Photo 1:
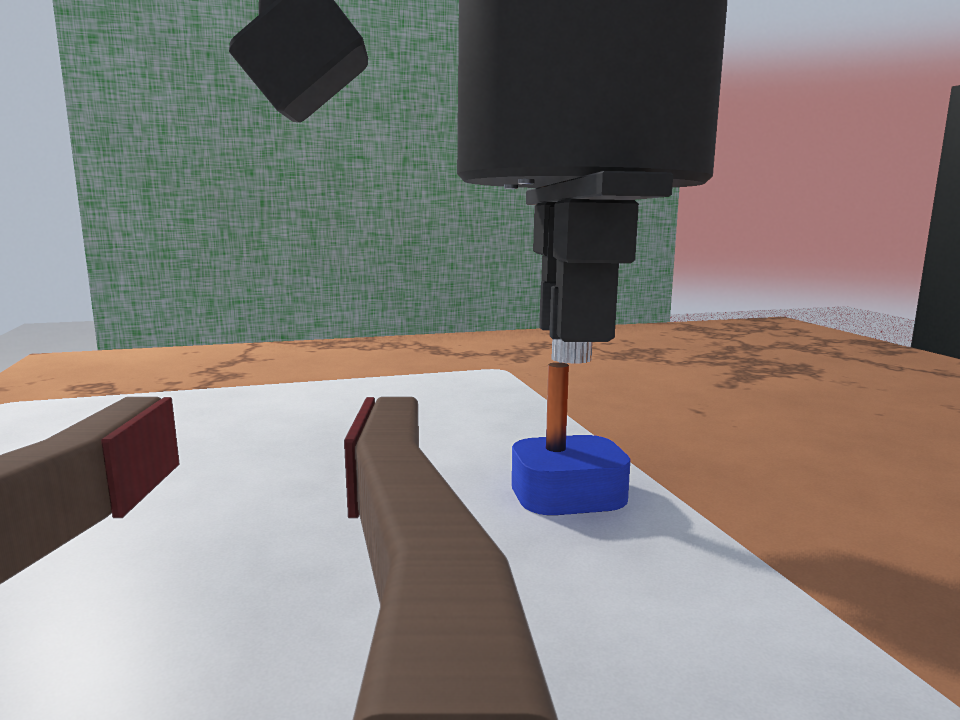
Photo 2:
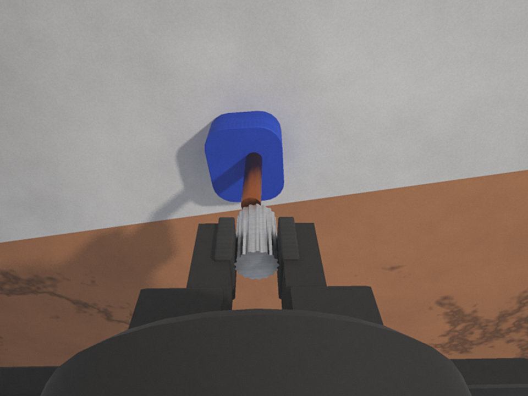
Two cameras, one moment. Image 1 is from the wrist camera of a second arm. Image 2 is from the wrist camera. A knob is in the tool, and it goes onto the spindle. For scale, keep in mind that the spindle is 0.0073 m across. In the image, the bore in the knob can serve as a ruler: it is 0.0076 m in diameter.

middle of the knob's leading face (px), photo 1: (571, 359)
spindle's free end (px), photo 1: (558, 364)
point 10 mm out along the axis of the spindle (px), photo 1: (559, 336)
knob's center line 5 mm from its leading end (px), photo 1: (572, 345)
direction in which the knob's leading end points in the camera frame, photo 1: [-0.02, 0.98, 0.20]
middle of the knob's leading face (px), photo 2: (256, 218)
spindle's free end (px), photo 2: (250, 205)
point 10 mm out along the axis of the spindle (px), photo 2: (249, 224)
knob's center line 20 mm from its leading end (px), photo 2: (256, 261)
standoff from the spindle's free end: 1.3 mm
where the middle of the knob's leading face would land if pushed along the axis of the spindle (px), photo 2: (256, 216)
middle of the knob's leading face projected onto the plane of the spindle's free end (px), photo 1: (571, 363)
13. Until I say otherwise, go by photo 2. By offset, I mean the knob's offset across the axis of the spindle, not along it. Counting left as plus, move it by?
2.2 mm
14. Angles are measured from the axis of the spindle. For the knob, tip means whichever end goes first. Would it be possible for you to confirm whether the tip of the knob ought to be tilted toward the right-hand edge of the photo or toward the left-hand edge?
It ought to be tilted toward the right-hand edge.
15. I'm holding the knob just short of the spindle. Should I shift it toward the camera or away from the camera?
I should shift it toward the camera.
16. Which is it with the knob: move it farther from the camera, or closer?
Move it closer to the camera, 4.9 mm.
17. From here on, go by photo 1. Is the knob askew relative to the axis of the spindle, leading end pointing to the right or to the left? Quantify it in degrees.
0°
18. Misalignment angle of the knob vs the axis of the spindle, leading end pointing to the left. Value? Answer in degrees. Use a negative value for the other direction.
0
